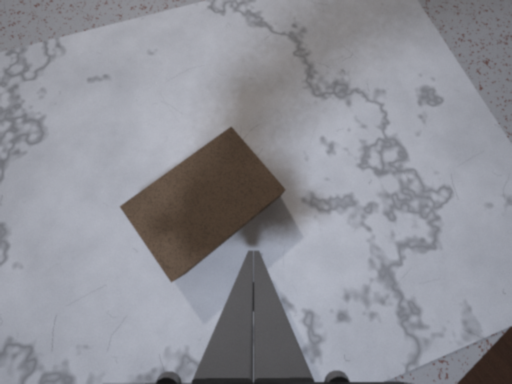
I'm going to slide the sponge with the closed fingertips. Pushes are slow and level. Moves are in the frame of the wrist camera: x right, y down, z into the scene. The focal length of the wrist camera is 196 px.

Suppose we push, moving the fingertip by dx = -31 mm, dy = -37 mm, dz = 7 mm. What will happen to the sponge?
It slides along with almost no turn.
